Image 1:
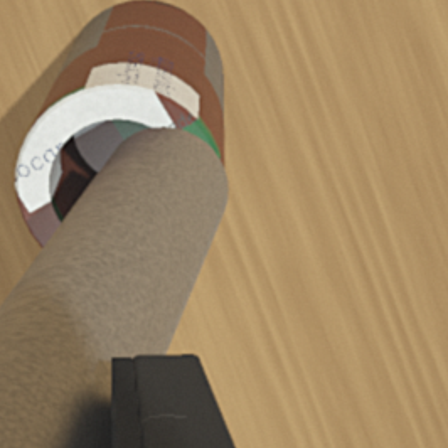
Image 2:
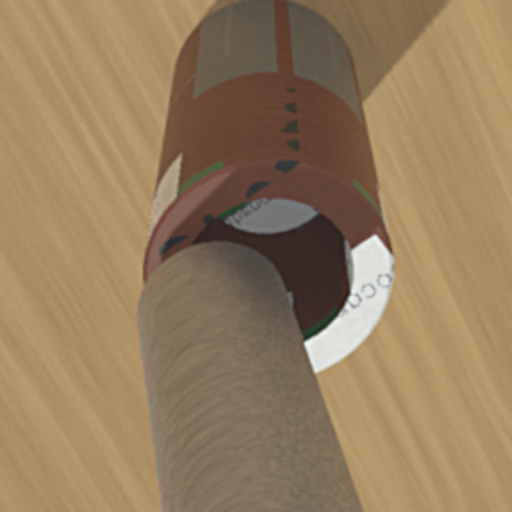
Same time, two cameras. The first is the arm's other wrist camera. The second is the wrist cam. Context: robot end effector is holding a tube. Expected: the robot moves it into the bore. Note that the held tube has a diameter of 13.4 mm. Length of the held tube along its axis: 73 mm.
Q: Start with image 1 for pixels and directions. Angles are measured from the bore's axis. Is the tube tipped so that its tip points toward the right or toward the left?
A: Its tip points toward the right.
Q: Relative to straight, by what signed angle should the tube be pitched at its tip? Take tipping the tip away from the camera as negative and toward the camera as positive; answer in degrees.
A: -2°
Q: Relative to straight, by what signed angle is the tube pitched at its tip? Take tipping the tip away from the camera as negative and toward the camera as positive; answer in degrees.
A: +2°
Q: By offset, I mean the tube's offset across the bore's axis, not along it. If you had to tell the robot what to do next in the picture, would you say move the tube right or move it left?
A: I'd say move it left.
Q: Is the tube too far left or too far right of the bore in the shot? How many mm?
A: Right, 5.0 mm
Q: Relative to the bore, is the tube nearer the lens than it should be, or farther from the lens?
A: Nearer
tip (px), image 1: (166, 186)
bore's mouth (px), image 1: (119, 187)
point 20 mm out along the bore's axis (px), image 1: (103, 256)
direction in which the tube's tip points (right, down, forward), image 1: [0.25, -0.25, 0.94]
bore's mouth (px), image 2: (269, 275)
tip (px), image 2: (212, 309)
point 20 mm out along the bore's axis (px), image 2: (272, 399)
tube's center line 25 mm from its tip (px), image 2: (252, 475)
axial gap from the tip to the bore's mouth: 3.1 mm
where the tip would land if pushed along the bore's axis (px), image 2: (213, 292)
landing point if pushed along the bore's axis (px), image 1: (167, 177)
